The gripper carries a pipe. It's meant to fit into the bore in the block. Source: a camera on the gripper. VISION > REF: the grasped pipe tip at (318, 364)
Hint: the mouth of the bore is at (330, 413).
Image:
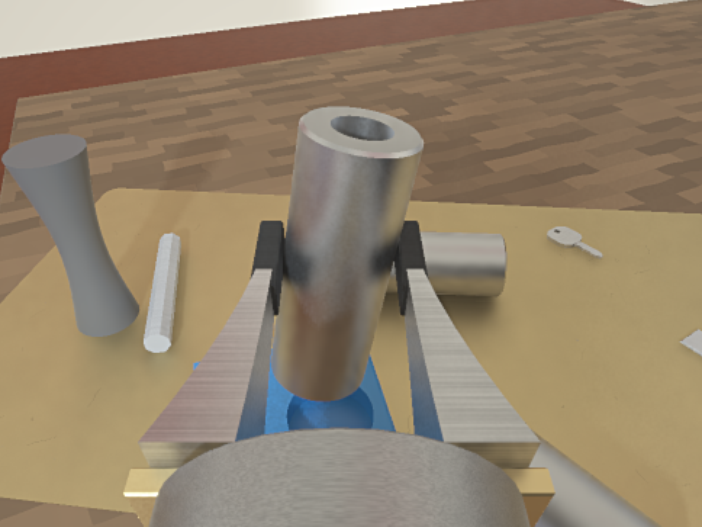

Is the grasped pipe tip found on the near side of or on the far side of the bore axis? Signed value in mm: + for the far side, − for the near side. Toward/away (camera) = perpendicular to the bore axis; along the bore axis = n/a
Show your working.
Tip at (318, 364), bore at (330, 413)
Gap along the axis ≈ 33.0 mm
Pushed straight in, it lands at (320, 410)
Its miss has a component of 3.9 px to the far side
Scale that way ≈ 2.07 px/mm
Offset = 3.9 / 2.07 = 1.9 mm
So: 1.9

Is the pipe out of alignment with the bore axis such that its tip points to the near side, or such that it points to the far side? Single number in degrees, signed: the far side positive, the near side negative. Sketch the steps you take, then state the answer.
If it were straight, the pipe would be seen about 36° from end-on
It's seen about 45° from end-on
Its tail end leans 45 - 36 = 9° to the far side, so its tip points to the near side
So: -9

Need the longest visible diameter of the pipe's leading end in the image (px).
94 px

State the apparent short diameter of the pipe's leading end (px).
68 px

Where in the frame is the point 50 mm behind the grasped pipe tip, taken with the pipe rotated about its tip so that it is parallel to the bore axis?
(314, 271)
